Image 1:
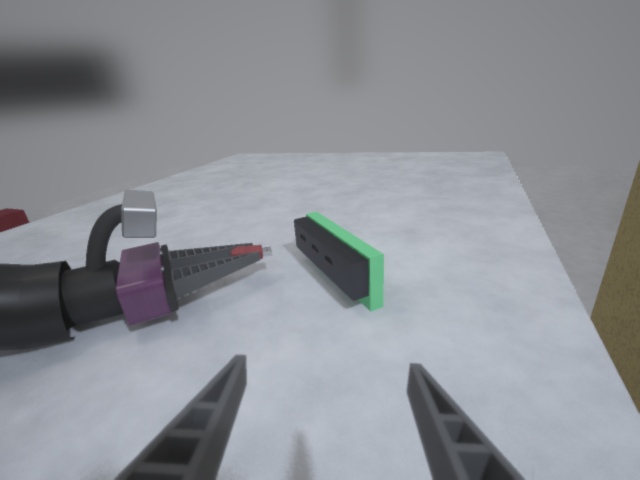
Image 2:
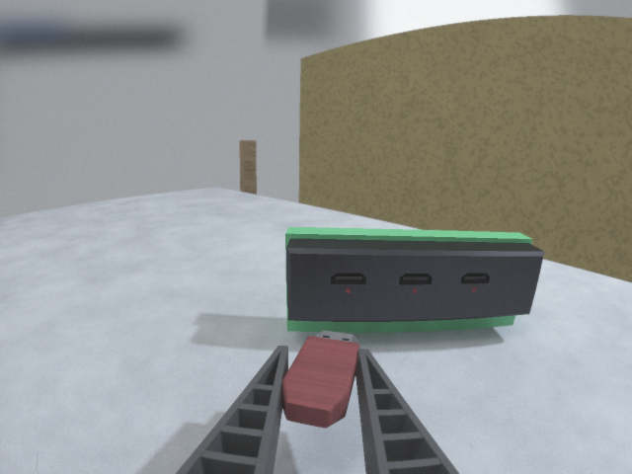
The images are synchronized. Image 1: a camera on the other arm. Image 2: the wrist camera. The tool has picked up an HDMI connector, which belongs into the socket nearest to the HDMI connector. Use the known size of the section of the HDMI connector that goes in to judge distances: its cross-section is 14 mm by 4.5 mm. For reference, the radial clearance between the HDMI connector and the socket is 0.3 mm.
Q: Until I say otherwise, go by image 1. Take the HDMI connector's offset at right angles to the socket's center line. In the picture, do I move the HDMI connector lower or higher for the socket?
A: Move it higher in the picture.
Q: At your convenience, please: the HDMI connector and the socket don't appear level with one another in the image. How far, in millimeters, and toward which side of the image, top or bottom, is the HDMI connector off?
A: Toward the bottom, 4 mm
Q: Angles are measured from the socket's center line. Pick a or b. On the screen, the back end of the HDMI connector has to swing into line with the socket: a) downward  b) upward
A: a
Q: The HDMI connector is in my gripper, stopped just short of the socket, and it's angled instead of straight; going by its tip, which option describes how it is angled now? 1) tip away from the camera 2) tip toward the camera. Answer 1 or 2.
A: 2
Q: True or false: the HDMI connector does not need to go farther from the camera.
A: True
